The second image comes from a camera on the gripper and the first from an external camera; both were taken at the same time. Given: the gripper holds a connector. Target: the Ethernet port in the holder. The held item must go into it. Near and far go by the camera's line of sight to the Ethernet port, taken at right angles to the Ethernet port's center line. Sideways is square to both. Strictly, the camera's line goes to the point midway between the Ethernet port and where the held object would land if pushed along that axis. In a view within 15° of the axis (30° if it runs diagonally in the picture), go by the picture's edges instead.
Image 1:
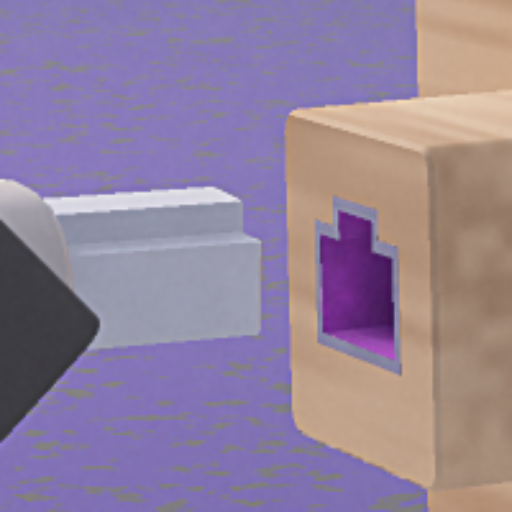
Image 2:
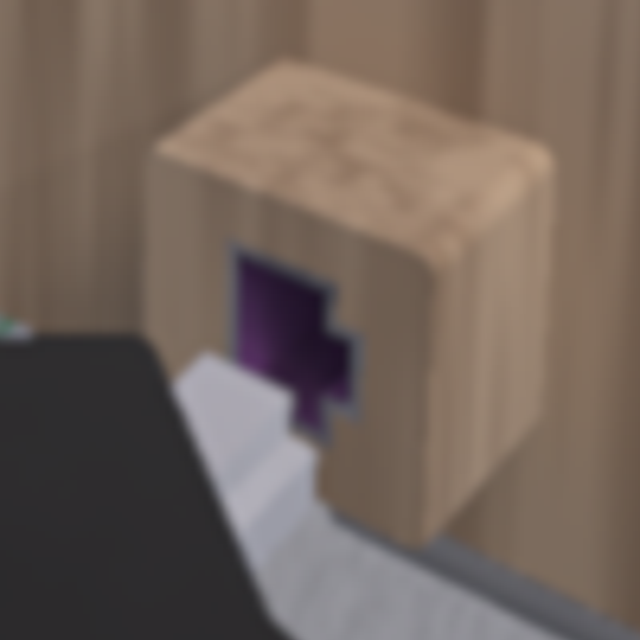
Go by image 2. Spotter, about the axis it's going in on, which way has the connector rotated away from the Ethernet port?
Clockwise
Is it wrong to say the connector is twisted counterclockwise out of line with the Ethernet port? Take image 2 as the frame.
Yes
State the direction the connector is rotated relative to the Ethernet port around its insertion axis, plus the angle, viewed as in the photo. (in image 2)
clockwise, 4°
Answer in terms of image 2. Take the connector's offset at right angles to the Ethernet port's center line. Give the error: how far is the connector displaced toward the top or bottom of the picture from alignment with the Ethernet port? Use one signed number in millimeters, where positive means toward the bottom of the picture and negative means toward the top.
+3.2 mm
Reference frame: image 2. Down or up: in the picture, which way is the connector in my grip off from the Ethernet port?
down
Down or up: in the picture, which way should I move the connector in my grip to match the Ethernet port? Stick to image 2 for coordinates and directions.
up
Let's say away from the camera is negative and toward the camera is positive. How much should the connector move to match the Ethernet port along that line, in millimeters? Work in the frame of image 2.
-0.8 mm
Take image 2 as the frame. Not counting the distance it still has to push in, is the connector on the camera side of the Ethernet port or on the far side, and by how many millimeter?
On the camera side, 0.8 mm.
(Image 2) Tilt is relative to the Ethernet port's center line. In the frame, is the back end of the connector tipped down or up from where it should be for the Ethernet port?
down
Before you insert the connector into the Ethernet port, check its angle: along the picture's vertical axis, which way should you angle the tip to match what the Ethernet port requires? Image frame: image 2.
Down
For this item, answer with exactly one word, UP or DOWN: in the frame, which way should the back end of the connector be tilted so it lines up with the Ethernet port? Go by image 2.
UP
